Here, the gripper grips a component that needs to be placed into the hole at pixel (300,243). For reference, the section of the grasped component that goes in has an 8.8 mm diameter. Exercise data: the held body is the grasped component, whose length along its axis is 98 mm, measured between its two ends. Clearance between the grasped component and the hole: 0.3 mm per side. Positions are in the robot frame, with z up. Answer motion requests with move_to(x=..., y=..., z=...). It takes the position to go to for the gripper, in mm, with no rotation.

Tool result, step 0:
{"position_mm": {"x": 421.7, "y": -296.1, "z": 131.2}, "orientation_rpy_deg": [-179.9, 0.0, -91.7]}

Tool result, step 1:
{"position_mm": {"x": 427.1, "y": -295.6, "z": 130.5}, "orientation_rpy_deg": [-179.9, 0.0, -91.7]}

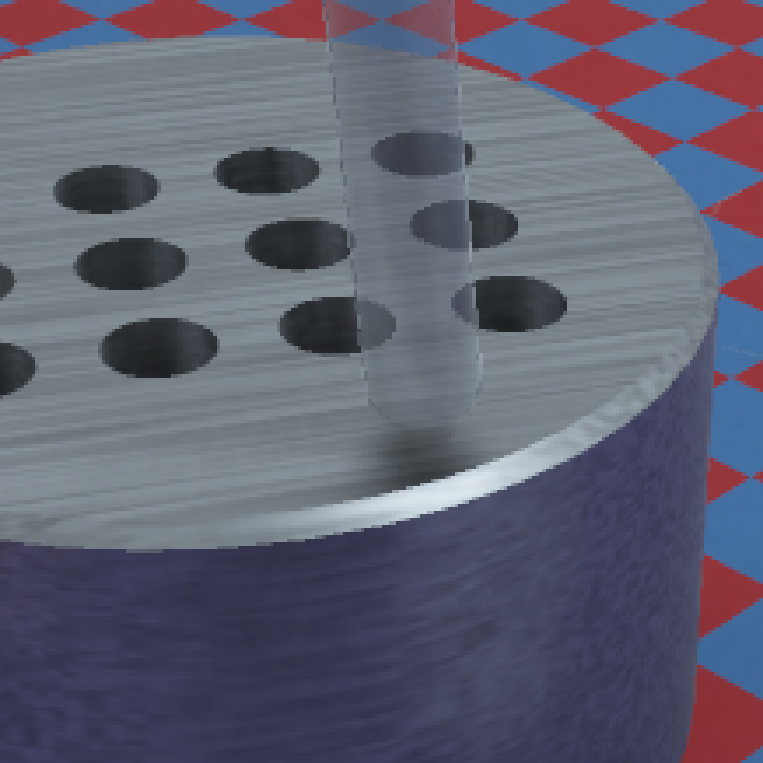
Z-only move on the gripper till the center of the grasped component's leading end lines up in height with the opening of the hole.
move_to(x=427.1, y=-295.6, z=127.8)
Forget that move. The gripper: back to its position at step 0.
move_to(x=421.7, y=-296.1, z=131.2)
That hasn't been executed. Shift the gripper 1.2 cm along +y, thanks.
move_to(x=427.1, y=-283.6, z=130.5)
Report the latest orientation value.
[-179.9, 0.0, -91.7]
